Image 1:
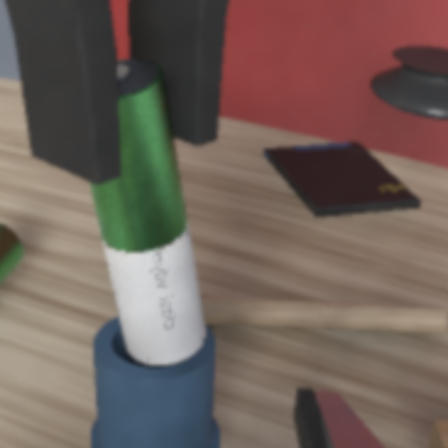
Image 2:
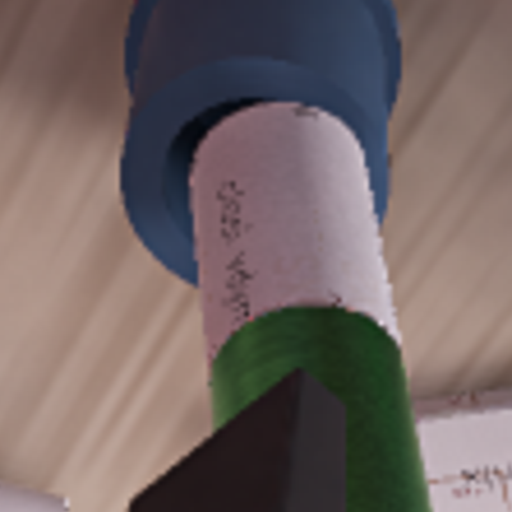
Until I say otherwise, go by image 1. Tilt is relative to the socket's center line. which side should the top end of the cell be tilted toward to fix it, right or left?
right
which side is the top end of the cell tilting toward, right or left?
left
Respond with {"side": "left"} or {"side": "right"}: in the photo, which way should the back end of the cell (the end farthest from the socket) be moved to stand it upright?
{"side": "right"}
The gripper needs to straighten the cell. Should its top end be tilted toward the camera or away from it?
away
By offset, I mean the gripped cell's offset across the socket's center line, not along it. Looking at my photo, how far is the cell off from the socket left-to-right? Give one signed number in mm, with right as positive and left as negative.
+2.7 mm
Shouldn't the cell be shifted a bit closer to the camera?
No
